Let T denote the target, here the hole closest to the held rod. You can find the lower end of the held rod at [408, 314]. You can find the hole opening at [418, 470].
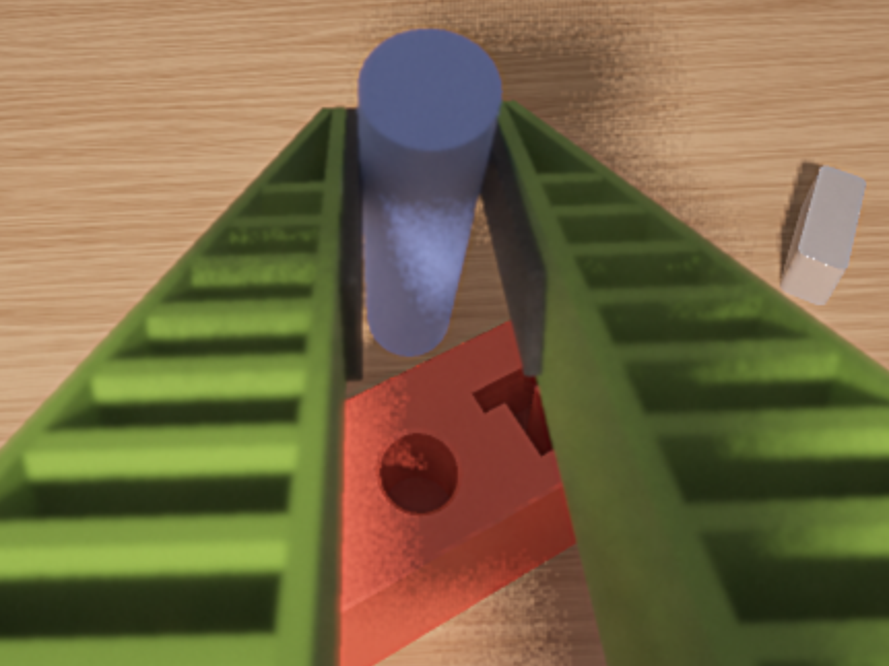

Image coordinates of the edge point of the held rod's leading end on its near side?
[407, 356]
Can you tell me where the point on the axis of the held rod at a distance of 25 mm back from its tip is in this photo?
[412, 271]
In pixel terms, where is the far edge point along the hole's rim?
[419, 431]
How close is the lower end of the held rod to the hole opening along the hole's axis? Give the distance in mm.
50 mm
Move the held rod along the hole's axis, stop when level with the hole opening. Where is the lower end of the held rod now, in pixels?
[407, 428]
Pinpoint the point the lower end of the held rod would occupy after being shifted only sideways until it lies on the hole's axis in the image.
[421, 358]
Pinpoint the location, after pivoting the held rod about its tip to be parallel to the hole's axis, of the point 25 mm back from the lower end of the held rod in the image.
[408, 239]
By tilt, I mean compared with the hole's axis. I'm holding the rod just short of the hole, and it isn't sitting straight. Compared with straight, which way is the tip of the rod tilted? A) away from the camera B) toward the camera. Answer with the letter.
A
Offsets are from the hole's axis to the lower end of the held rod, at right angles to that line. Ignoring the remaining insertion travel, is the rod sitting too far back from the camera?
Yes.
